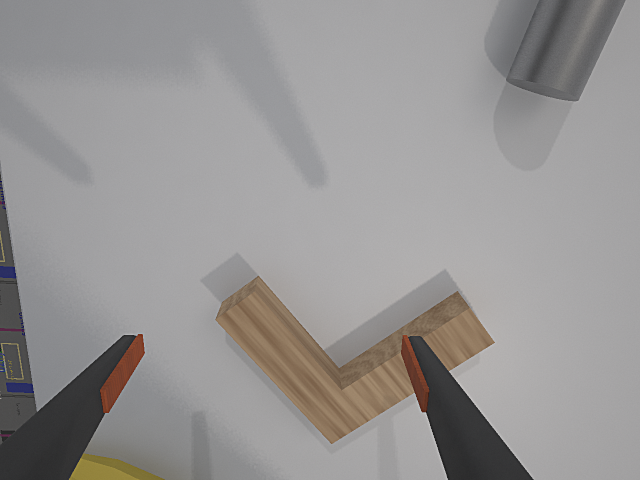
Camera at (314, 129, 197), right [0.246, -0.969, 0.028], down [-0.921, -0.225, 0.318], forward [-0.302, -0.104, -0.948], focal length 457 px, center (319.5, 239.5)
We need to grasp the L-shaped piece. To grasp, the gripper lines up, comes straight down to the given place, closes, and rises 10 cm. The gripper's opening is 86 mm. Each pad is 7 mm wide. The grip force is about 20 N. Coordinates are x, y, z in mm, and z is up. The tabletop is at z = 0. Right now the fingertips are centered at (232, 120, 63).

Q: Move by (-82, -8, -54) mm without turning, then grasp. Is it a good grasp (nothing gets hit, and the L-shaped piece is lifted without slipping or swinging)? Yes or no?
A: No
